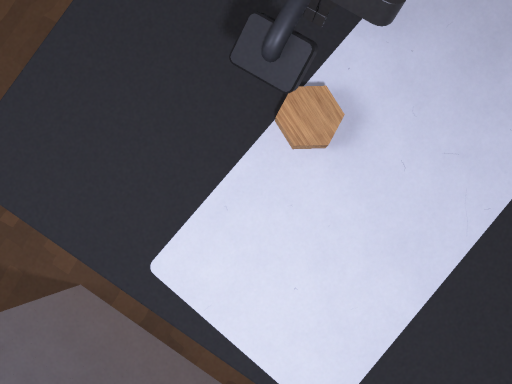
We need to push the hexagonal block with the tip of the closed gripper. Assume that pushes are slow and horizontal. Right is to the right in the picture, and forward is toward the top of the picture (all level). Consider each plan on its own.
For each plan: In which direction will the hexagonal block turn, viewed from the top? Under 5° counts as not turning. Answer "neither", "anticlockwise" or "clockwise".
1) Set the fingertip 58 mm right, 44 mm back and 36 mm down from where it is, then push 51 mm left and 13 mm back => anticlockwise
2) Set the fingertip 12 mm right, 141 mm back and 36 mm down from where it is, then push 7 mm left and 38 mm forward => neither
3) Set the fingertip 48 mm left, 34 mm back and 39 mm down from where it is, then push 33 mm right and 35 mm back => neither
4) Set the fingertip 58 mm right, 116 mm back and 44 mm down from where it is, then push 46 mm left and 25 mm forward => neither
